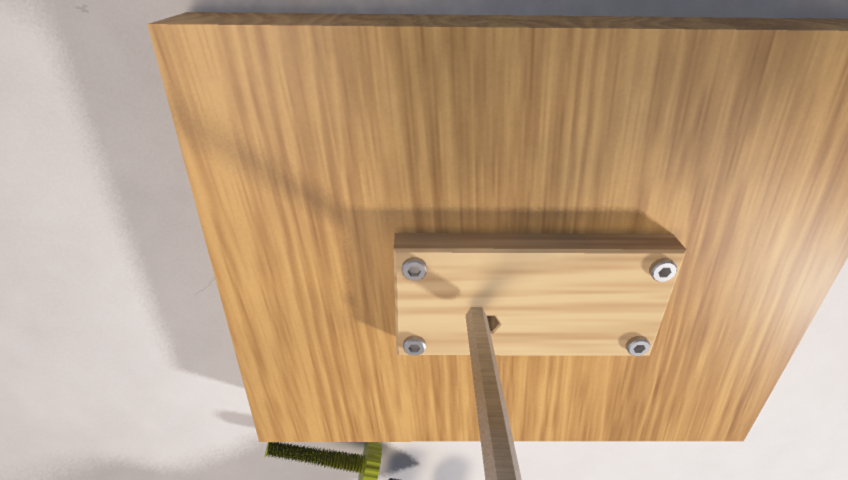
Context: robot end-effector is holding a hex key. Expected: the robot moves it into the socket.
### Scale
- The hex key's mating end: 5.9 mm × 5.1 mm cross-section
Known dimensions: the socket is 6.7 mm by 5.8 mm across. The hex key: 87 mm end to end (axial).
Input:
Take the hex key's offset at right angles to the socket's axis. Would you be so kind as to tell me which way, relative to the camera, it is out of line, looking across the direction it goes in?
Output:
Toward the camera
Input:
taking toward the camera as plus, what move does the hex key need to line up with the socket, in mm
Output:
-8 mm
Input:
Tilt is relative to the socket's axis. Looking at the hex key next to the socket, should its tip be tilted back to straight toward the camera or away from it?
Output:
Its tip should be tilted back toward the camera.
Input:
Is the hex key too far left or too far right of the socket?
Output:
left
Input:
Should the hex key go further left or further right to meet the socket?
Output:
right
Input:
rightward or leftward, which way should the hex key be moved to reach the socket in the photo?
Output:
rightward
